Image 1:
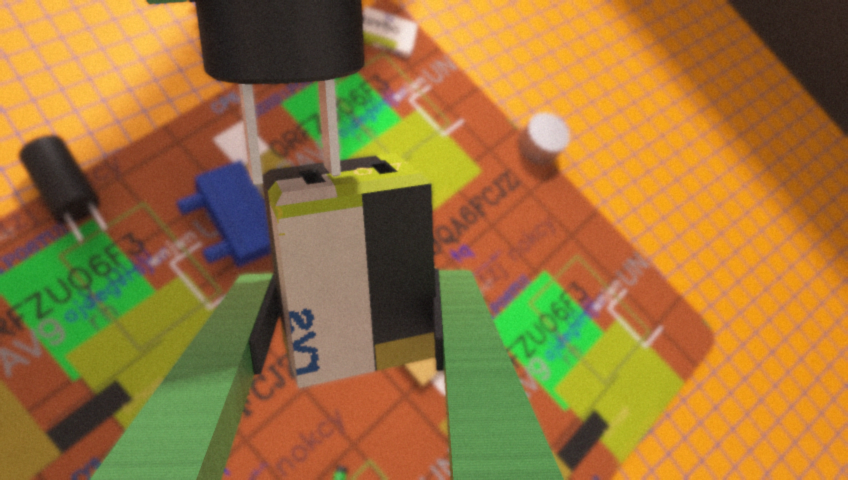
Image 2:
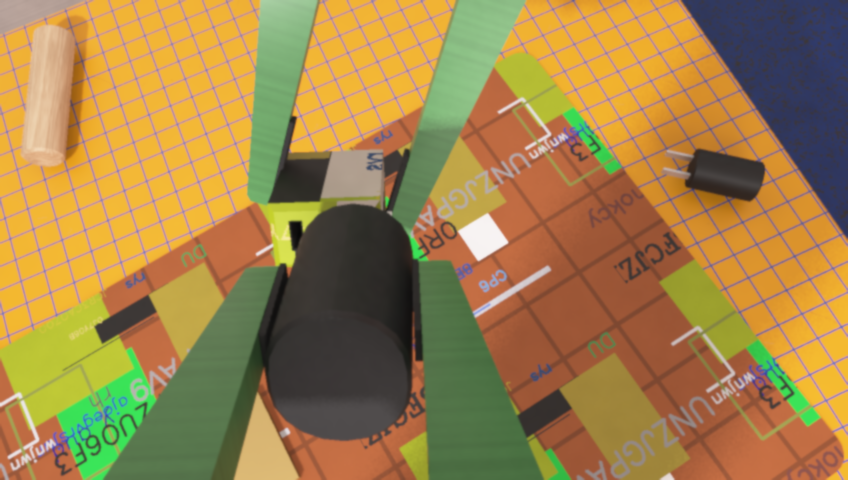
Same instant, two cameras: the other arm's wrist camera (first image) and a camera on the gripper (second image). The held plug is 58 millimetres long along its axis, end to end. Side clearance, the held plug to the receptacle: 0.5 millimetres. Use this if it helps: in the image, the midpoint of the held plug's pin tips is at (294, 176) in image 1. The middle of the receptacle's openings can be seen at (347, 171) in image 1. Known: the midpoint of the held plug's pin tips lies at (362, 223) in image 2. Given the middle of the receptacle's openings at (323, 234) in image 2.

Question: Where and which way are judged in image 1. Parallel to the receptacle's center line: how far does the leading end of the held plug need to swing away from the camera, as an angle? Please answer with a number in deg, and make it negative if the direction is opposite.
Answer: 1

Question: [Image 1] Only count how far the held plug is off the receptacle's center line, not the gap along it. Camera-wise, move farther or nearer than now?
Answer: Farther

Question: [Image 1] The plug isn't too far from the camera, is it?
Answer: No, it isn't.
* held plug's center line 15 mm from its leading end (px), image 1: (286, 85)
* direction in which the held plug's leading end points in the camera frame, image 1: [0.02, 0.93, 0.37]
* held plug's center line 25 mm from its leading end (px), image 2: (354, 278)
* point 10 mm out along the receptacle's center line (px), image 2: (319, 254)
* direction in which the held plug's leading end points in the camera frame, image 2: [-0.01, -0.47, 0.88]
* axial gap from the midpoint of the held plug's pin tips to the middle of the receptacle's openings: 1.5 mm
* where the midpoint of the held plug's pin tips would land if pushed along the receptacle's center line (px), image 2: (362, 220)
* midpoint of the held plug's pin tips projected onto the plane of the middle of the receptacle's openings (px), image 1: (295, 184)

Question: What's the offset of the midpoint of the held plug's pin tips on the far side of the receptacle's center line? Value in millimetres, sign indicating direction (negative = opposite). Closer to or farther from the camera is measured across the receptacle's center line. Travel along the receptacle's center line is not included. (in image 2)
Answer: -5.4

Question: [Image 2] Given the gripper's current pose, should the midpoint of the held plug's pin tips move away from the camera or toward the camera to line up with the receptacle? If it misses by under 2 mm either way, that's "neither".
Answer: away
